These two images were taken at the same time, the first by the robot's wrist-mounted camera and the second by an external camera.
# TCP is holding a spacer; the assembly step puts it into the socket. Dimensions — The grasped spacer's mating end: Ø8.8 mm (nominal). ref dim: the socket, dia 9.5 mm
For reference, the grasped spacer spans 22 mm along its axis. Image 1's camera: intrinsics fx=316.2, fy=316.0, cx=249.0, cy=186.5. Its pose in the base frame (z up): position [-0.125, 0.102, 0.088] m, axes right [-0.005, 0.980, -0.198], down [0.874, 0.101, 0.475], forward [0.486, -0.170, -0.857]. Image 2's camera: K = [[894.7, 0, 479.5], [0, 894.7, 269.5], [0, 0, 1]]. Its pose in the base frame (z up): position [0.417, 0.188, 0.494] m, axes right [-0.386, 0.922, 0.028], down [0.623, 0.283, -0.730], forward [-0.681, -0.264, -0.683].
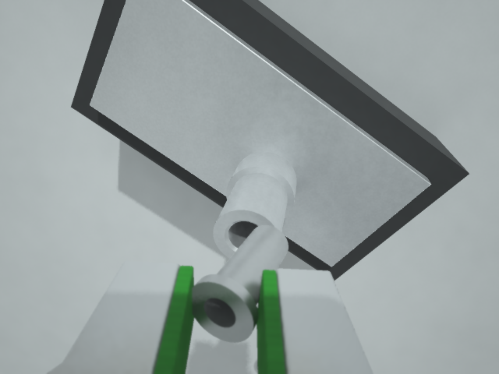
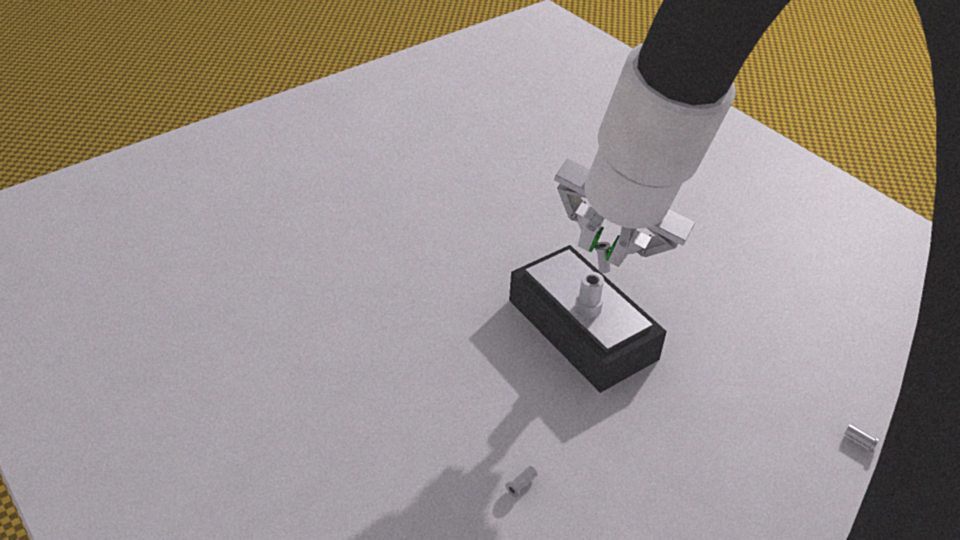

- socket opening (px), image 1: (245, 238)
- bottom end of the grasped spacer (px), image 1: (269, 242)
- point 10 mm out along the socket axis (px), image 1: (236, 266)
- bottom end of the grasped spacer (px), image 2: (604, 270)
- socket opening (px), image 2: (592, 279)
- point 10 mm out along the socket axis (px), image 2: (594, 269)
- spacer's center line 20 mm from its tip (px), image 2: (602, 247)
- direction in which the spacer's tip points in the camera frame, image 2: [0.15, 0.83, 0.54]
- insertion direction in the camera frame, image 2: [-0.03, 0.73, 0.68]
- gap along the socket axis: 7.5 mm
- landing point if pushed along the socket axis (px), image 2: (603, 277)
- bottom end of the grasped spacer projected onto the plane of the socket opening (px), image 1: (273, 223)

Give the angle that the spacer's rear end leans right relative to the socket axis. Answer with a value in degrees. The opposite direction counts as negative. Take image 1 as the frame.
-14

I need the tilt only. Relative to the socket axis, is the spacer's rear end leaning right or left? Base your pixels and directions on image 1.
left

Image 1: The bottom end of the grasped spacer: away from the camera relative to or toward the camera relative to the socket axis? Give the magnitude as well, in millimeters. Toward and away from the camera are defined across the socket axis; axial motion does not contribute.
toward, 7.0 mm

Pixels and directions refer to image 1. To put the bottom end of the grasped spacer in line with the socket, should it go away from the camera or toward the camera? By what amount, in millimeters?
away, 7.0 mm

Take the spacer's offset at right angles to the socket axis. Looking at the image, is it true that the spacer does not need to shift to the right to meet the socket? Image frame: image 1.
Yes

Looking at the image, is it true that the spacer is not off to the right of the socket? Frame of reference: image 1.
No

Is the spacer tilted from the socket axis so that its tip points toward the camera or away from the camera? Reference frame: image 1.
away

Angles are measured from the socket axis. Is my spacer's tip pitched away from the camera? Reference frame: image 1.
Yes.

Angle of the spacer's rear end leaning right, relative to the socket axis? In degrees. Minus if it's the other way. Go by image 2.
-12
